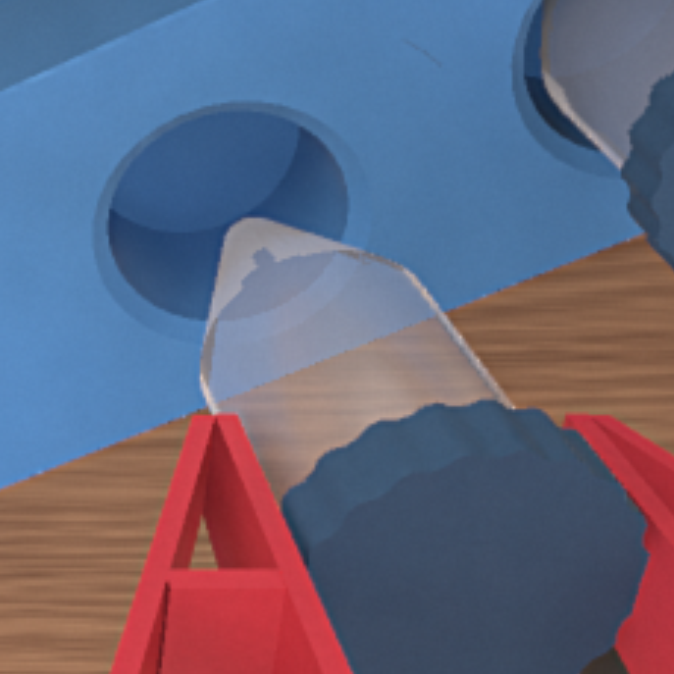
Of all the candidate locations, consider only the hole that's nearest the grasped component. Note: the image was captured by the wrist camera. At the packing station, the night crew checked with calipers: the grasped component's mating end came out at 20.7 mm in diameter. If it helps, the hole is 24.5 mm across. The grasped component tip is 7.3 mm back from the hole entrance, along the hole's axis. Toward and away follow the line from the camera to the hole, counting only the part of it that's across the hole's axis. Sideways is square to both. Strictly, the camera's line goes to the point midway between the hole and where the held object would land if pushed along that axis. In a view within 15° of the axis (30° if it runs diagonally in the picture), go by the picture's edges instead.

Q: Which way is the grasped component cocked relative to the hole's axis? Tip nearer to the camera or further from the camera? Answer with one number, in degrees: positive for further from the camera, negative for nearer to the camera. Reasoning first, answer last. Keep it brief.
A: Tip at (250, 240)
30 mm back along its center line: (369, 437)
If it were straight, that would be at (339, 427)
The difference has a component of 20.9 px further from the camera
At about 10.15 px/mm, that's 20.9 / 10.15 = 2.1 mm
Its tail end leans asin(2.1 / 30) = 4° that way, so its tip points nearer to the camera
So: -4
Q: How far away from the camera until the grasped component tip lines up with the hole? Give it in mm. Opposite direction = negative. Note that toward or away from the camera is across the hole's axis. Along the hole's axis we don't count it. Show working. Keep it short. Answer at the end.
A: Tip at (250, 240), hole at (231, 228)
Gap along the axis ≈ 7.3 mm
Pushed straight in, it lands at (233, 204)
Its miss has a component of 20.7 px nearer to the camera
Scale that way ≈ 8.57 px/mm
Offset = 20.7 / 8.57 = 2.4 mm
So: 2.4
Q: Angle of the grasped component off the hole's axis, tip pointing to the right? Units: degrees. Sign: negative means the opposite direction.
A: -3
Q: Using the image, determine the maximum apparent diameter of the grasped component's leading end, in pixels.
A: 55 px
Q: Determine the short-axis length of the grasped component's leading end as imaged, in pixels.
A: 44 px
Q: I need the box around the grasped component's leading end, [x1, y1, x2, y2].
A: [224, 217, 277, 263]
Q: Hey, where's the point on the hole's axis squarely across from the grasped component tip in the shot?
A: (248, 264)
